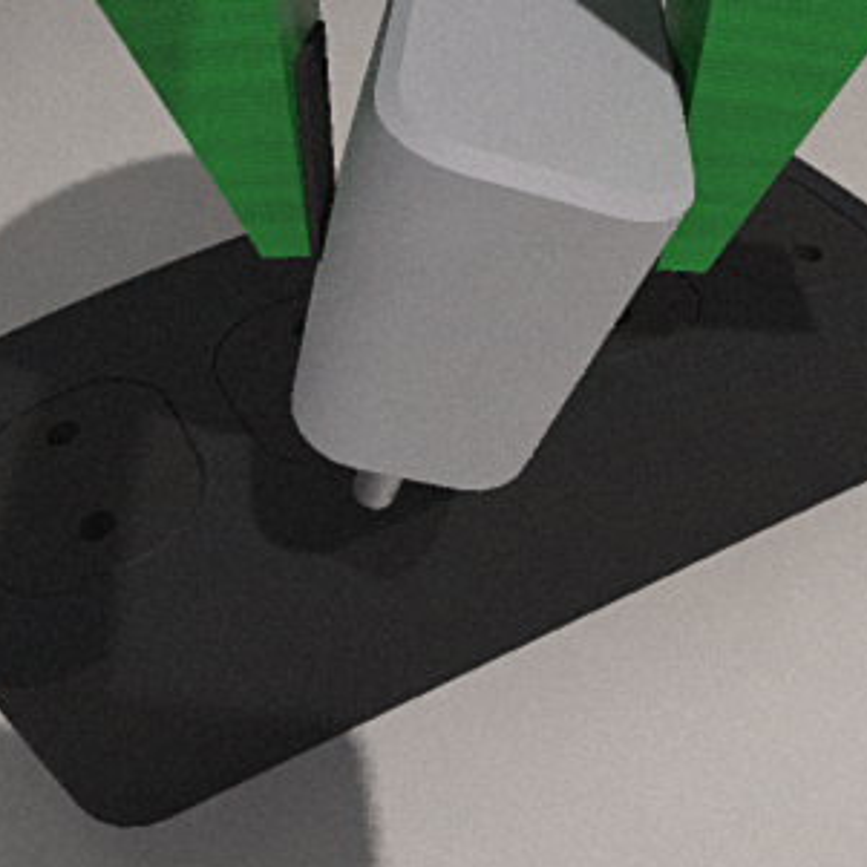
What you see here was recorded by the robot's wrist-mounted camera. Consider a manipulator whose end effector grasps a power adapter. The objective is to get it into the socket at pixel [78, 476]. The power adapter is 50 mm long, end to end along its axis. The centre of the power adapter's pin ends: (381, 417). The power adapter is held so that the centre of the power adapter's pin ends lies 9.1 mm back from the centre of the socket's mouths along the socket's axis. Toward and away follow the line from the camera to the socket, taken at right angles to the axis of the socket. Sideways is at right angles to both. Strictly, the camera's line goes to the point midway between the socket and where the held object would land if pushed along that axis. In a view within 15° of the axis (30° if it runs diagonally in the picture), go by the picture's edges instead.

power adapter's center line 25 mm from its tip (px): (446, 252)
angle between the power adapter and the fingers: 20°
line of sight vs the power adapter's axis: 38°
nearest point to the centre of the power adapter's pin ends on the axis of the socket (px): (52, 423)
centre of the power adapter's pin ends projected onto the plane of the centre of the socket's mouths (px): (390, 477)
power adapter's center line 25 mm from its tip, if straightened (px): (351, 215)

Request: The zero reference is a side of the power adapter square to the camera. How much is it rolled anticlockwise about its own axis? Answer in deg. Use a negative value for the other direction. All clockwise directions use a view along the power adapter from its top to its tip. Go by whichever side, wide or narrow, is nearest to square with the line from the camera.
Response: +11

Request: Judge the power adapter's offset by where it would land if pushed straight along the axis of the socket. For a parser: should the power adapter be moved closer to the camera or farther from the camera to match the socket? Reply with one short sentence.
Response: It should be moved farther from the camera.

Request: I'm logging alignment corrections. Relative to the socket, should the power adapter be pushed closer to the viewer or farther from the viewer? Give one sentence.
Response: It should be pushed farther from the viewer.

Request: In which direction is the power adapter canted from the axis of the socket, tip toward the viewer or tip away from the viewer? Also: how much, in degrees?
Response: 17° away

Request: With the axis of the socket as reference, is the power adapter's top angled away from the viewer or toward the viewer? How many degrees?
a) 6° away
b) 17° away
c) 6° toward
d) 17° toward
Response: d

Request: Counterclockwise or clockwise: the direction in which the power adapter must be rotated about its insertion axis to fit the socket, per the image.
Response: counterclockwise

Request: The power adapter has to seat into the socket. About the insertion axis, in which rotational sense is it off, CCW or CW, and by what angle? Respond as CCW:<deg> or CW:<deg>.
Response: CW:30

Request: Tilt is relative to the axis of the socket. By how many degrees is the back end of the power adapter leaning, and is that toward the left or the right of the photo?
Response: 14°, toward the right.

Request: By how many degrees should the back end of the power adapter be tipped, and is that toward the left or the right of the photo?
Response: 14°, toward the left.
